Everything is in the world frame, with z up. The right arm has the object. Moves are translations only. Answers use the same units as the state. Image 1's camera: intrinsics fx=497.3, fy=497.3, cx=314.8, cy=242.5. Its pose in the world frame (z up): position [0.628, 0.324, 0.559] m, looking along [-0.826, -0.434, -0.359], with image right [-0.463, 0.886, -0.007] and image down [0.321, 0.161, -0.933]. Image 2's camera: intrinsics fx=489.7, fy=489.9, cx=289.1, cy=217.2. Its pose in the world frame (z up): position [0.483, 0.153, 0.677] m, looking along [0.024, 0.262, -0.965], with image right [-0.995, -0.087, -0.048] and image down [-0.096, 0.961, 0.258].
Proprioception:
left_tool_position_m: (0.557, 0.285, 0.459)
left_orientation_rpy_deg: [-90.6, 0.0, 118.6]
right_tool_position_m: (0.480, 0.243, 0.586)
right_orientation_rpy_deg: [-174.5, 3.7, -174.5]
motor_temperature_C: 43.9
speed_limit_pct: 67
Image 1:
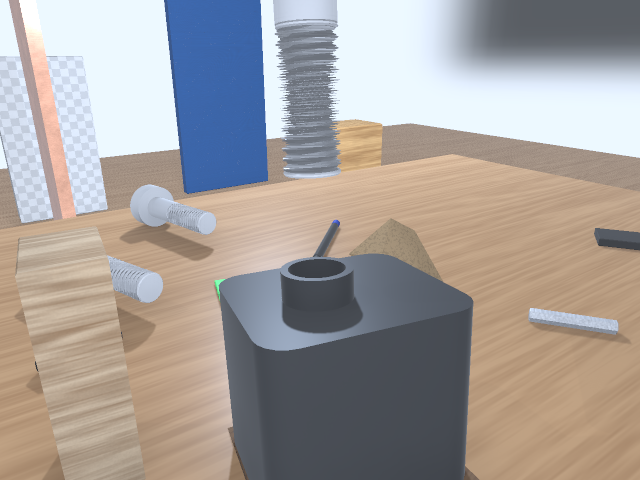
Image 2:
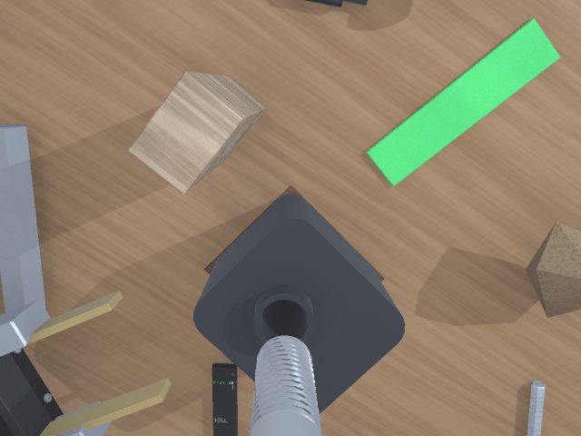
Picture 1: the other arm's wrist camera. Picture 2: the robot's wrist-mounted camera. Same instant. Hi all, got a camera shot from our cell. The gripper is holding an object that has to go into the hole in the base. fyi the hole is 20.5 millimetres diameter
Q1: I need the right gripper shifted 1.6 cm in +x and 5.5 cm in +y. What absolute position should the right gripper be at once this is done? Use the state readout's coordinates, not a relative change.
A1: (0.496, 0.298, 0.586)
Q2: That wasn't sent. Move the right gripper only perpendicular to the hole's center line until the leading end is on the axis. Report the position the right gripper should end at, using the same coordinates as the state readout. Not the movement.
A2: (0.480, 0.243, 0.586)
